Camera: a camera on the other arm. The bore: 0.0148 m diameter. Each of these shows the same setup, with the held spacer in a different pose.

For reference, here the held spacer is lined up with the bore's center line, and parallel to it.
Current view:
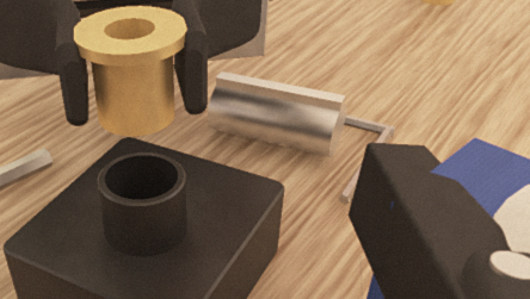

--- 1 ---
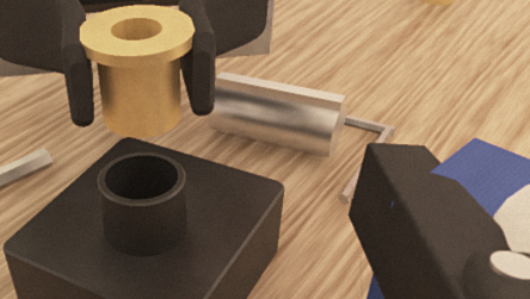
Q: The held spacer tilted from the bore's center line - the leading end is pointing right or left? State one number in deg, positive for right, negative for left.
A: 0
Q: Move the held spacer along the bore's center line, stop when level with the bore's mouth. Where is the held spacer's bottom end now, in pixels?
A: (146, 179)

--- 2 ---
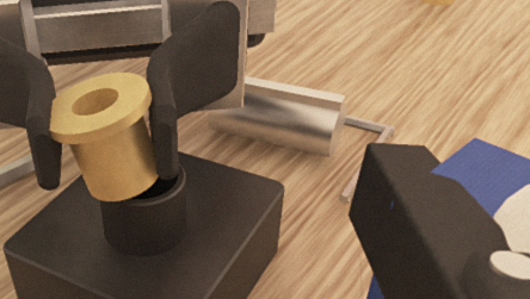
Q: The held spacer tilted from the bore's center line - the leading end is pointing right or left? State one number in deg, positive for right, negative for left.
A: 13
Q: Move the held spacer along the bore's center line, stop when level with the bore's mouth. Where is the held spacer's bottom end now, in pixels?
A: (125, 193)

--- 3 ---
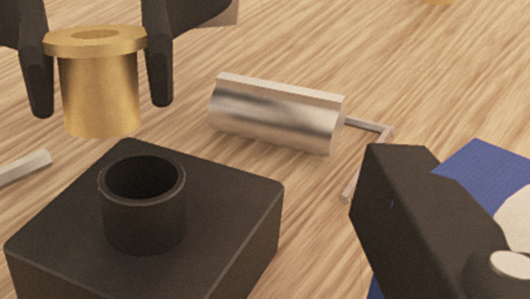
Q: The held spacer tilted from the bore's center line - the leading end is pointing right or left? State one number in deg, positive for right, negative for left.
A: -2
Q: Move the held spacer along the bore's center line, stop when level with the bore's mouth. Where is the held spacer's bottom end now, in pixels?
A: (109, 178)
